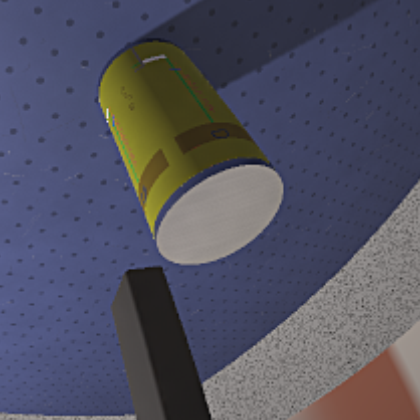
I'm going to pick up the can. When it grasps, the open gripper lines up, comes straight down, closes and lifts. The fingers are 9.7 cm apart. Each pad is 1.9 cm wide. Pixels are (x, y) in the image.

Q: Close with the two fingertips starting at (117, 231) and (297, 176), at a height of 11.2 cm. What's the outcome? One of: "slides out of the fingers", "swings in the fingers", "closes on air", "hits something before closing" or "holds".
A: holds
